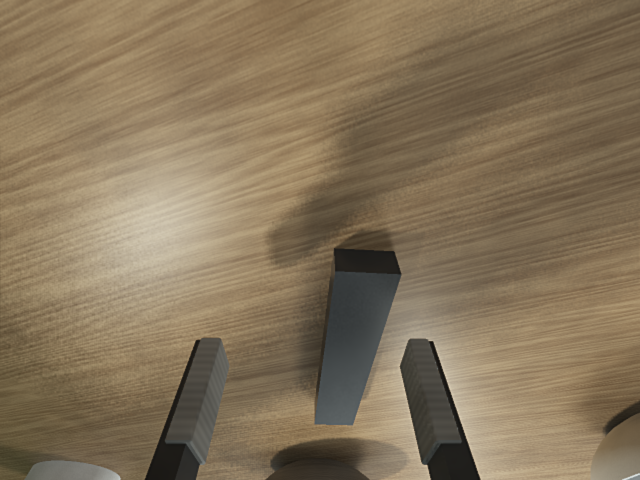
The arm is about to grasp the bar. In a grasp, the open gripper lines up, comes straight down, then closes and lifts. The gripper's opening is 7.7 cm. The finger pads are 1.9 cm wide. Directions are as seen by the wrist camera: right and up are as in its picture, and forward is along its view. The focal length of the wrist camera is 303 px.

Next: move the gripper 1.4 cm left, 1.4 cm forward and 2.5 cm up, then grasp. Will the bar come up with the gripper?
No

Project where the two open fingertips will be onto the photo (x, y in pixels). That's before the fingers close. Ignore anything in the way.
[206, 288] and [366, 290]

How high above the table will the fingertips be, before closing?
1.1 cm

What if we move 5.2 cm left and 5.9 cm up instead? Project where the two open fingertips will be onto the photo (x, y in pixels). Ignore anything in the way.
[105, 215] and [283, 217]

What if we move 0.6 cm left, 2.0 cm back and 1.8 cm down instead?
[193, 421] and [402, 421]

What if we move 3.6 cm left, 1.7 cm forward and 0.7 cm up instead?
[163, 325] and [321, 326]

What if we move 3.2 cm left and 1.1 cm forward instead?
[165, 343] and [328, 344]

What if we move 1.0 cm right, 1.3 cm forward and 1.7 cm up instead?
[256, 306] and [417, 307]

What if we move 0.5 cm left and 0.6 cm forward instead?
[219, 346] and [388, 347]

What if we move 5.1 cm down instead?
[225, 470] and [403, 470]
